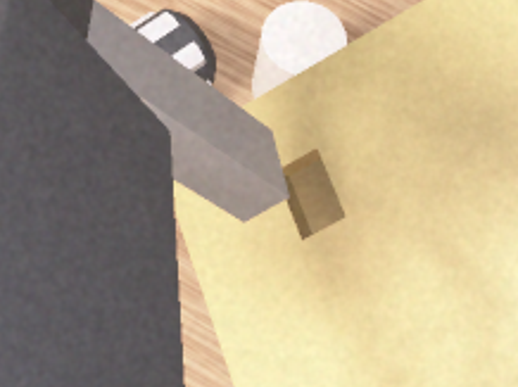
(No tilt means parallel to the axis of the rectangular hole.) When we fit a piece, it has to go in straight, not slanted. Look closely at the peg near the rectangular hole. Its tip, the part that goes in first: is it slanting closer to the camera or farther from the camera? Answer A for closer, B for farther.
A
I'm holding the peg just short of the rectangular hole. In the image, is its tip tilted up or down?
Down
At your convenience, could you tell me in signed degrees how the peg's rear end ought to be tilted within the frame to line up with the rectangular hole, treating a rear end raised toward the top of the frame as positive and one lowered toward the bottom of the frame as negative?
-11°
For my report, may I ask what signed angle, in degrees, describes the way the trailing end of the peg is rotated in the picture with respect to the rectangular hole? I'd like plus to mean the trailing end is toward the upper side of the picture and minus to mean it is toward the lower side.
+11°
